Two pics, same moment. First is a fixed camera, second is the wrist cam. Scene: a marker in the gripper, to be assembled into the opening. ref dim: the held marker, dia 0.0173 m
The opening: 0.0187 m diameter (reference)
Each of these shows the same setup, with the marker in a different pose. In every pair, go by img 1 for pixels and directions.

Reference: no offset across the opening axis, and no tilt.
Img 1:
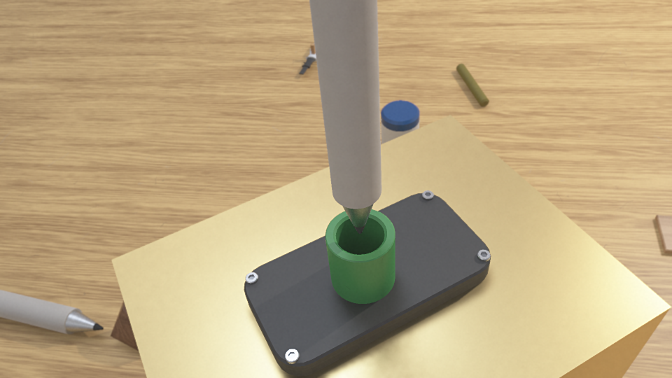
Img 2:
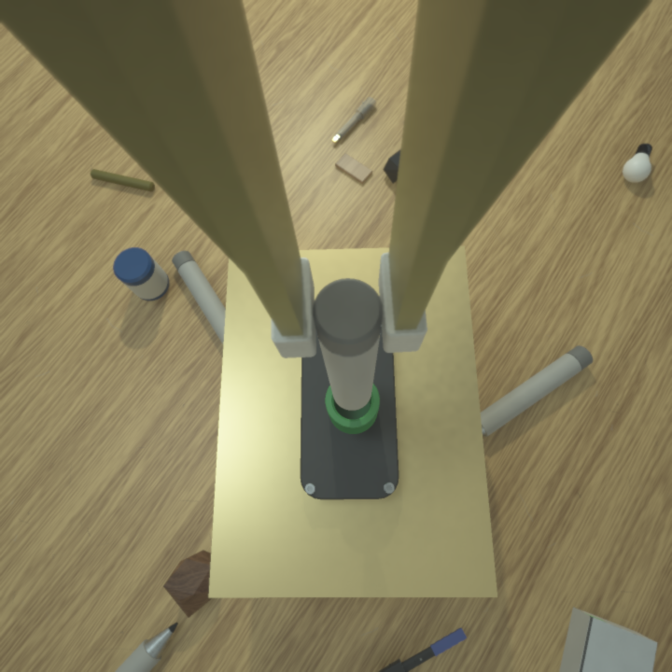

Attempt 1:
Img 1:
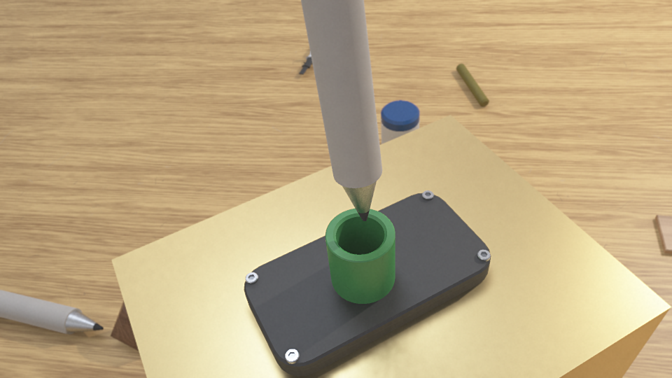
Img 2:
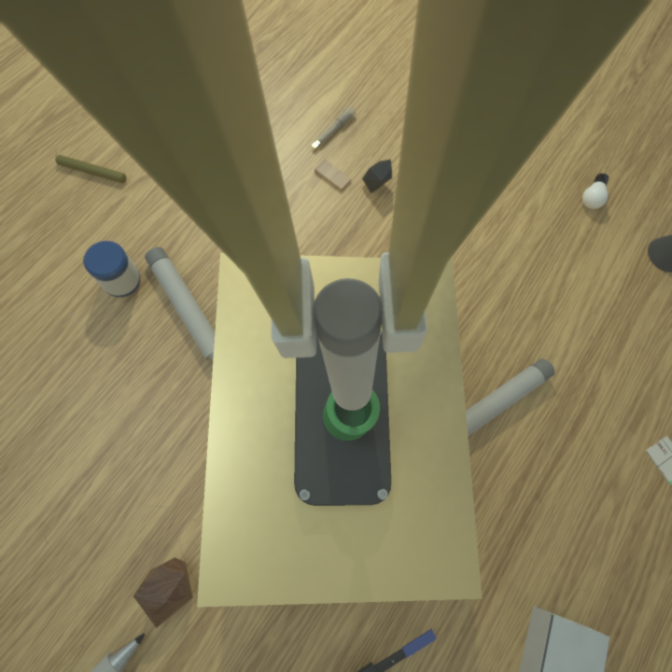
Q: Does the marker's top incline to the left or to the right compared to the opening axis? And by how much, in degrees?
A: 4° left
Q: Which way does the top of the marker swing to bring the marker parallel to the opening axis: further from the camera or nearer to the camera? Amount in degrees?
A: 6° nearer

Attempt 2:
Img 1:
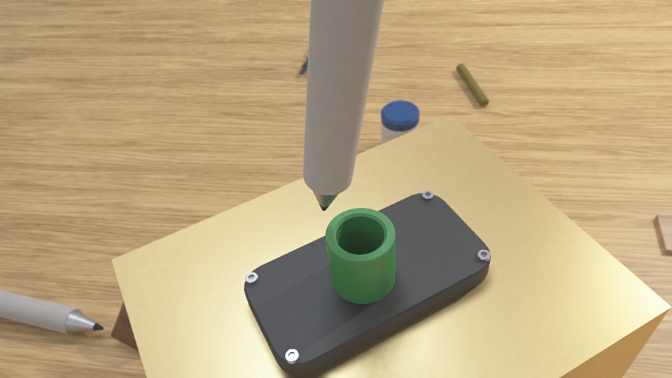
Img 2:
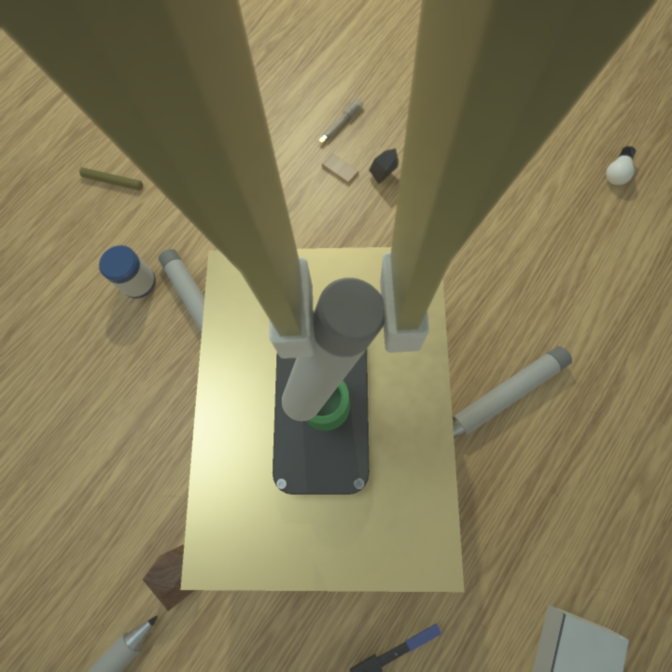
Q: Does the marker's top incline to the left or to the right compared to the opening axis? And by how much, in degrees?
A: 8° right
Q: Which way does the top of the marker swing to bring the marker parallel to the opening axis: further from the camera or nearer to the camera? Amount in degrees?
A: 11° further

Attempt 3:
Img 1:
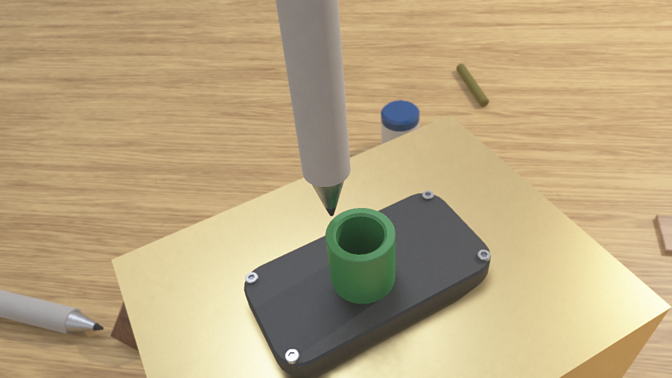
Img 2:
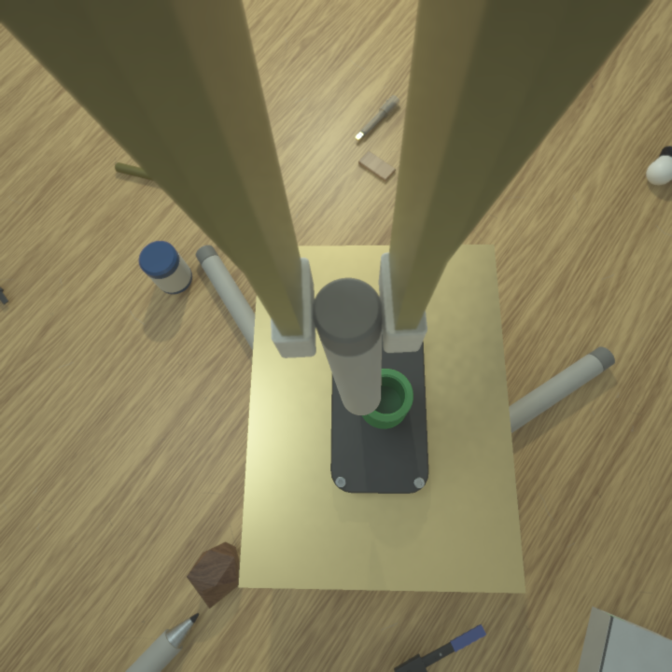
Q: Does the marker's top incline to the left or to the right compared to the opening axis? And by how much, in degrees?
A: 0°
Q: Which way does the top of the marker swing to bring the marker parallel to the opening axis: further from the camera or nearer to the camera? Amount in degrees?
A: 3° nearer

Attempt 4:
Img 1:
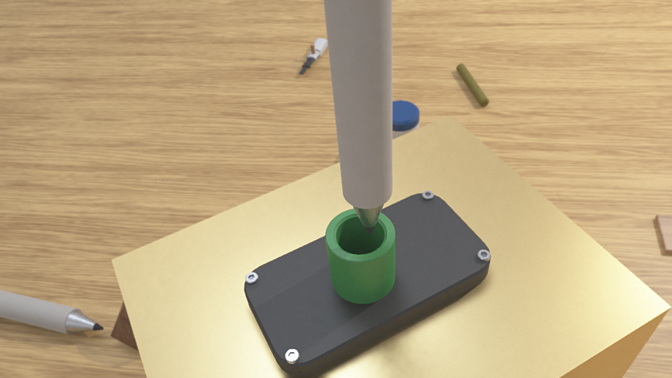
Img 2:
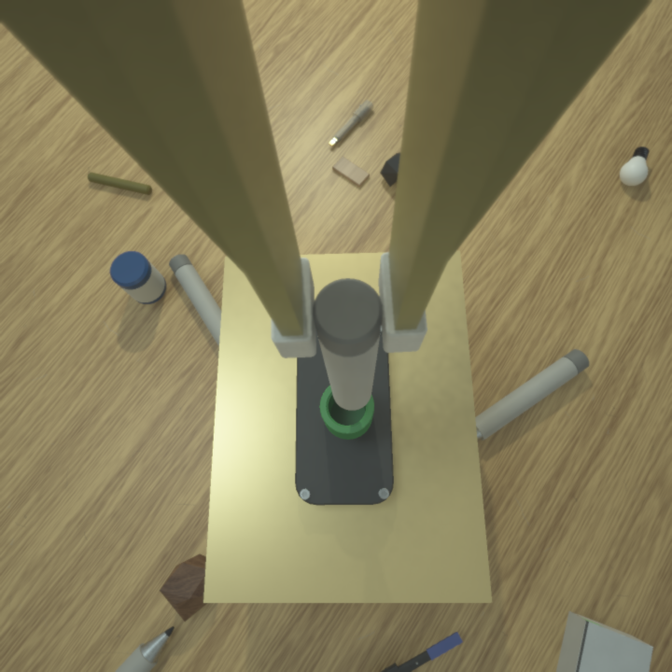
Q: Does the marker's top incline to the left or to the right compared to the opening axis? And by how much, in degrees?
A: 0°
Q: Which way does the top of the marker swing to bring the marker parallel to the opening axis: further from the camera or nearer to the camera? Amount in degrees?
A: 0°
